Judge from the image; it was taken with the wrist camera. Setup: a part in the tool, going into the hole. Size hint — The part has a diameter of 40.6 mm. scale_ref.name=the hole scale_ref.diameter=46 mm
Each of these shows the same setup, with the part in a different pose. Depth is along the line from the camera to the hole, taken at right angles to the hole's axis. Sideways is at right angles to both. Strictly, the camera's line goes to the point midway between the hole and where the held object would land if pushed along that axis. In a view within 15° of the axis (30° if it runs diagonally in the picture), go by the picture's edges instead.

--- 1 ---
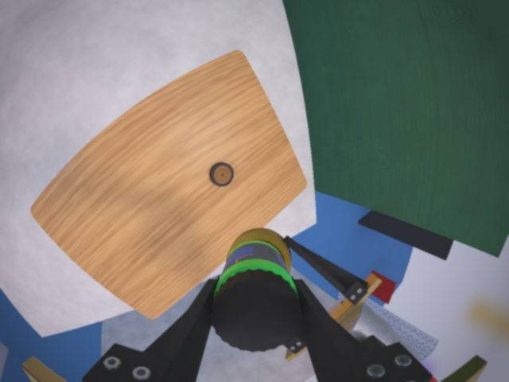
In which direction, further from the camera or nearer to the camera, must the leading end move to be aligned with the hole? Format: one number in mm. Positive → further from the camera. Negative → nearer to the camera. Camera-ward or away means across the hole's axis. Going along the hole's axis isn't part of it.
7.3
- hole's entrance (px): (257, 265)

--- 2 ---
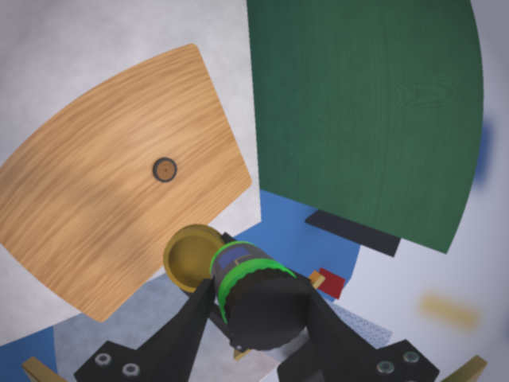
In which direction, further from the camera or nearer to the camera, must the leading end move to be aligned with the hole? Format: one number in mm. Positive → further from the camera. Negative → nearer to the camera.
9.0
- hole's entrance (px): (195, 263)

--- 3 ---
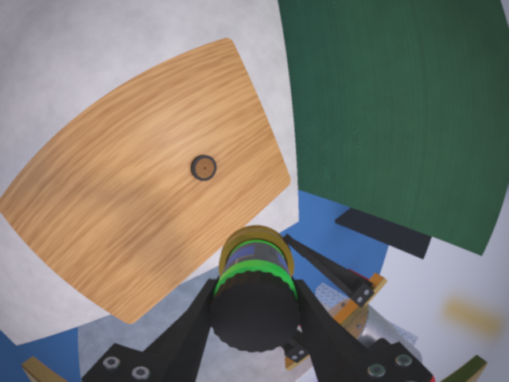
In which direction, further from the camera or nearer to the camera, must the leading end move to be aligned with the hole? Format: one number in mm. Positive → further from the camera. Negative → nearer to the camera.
2.5
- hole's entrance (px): (256, 268)

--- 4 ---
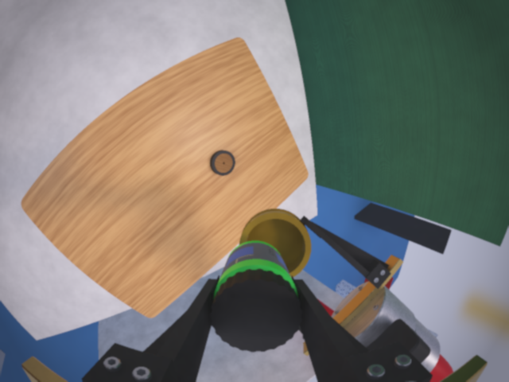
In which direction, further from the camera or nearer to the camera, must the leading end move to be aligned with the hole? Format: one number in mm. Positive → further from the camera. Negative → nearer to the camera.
-12.1
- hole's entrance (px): (275, 248)

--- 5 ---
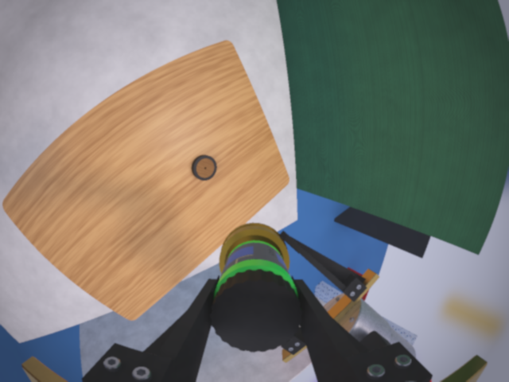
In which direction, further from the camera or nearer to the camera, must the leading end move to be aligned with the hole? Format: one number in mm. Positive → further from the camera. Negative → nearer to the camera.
1.9
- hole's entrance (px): (254, 263)

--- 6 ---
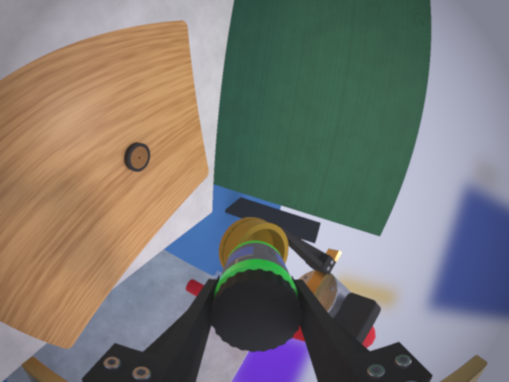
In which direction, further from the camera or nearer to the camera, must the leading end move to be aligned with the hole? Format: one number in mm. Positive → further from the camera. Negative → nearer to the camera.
14.7
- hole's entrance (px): (263, 256)

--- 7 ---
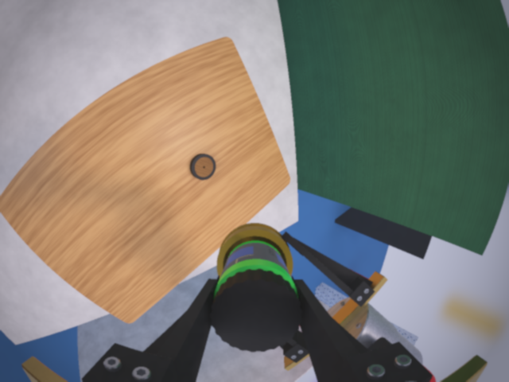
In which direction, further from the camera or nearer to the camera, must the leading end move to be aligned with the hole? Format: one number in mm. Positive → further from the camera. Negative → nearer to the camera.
0.0
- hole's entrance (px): (254, 267)

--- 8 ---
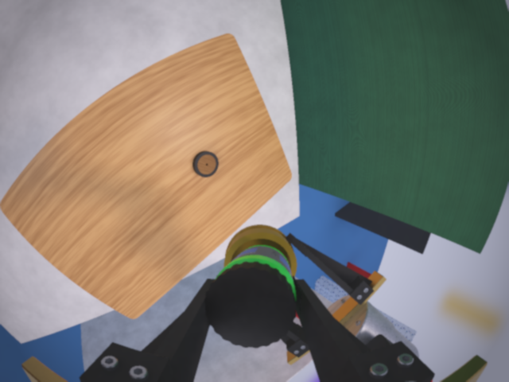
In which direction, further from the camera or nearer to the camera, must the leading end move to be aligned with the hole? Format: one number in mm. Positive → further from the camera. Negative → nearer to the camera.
-0.4
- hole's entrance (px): (260, 267)
